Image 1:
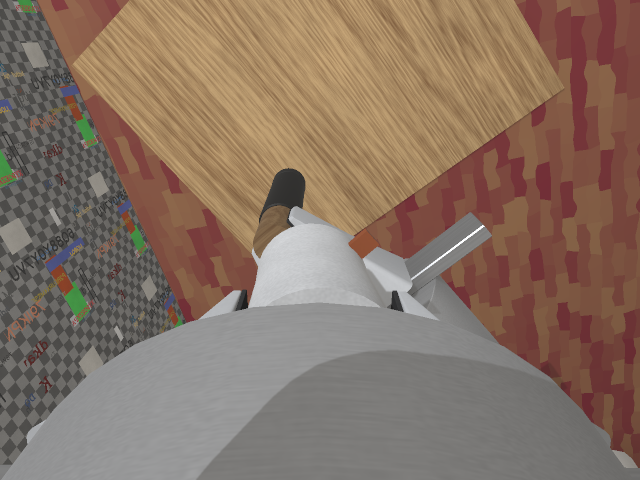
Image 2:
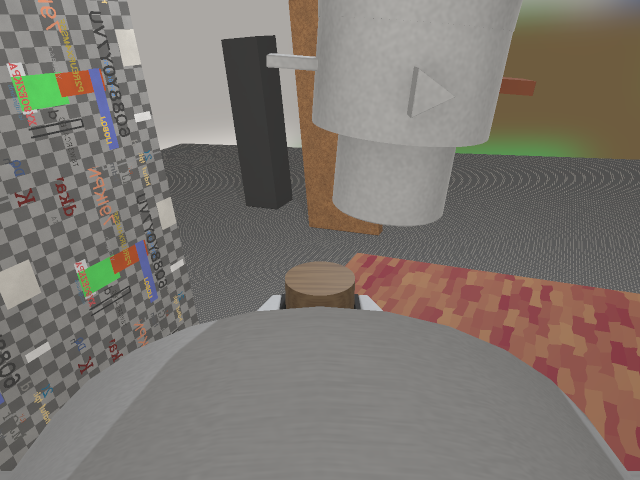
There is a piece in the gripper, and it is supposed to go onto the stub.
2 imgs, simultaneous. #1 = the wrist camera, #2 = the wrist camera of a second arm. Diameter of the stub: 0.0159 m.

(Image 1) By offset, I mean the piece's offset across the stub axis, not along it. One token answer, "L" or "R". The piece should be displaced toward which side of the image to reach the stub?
L

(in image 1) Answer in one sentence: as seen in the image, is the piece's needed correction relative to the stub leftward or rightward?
Its needed correction is leftward.

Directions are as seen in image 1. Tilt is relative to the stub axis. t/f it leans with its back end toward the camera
true

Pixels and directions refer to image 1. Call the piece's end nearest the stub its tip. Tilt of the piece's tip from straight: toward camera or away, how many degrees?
Away, 3°

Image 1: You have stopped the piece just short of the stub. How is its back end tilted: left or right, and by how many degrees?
Right, 3°

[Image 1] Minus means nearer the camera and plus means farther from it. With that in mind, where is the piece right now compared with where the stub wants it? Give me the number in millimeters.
-7 mm

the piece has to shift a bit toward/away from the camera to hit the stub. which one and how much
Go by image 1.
away, 7 mm
